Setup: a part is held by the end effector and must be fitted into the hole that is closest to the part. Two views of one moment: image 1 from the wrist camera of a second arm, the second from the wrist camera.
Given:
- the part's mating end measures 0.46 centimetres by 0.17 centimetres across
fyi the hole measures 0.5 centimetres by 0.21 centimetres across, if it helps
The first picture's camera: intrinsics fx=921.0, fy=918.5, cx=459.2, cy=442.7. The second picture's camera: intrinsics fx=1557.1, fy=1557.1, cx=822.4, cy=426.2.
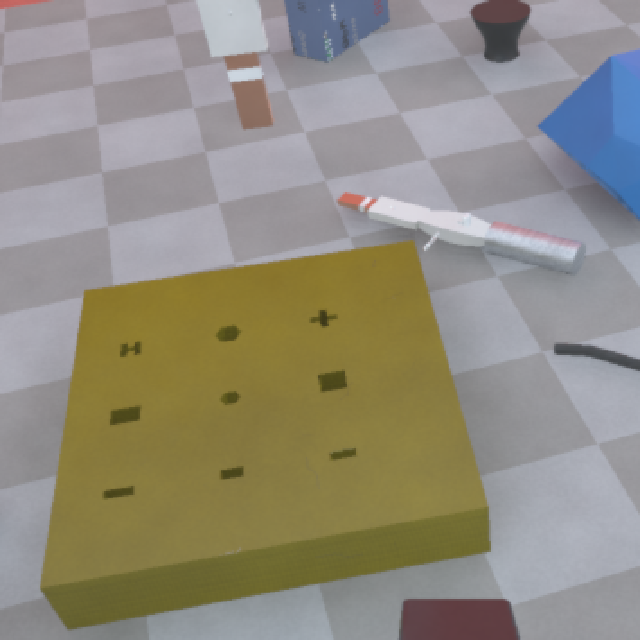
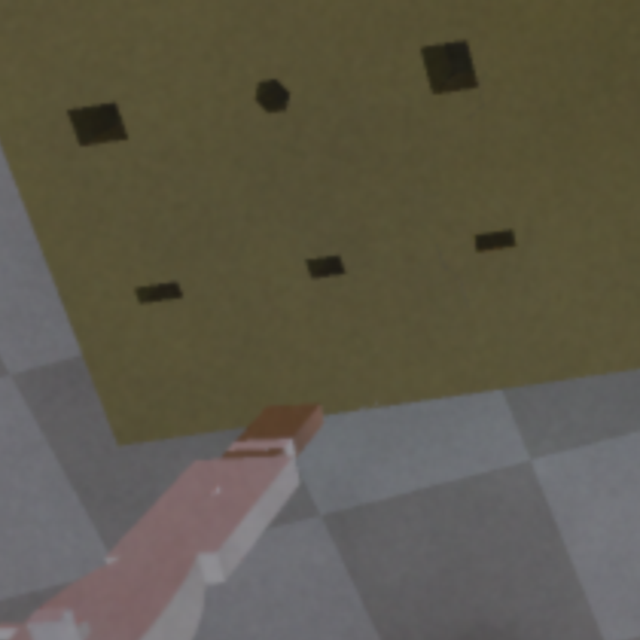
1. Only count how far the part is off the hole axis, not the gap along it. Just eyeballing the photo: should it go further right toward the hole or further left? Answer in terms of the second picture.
It should go further right.
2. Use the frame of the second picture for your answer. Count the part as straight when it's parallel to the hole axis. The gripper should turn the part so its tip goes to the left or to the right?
So the tip goes to the left.
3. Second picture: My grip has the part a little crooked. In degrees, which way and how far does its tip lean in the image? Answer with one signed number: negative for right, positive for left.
-2°
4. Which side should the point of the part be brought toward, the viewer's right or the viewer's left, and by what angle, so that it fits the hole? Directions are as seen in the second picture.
The viewer's left, 2°
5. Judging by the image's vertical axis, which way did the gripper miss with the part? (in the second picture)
Up
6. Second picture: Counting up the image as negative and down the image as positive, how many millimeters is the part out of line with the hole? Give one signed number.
-6.6 mm
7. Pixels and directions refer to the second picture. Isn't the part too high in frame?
Yes
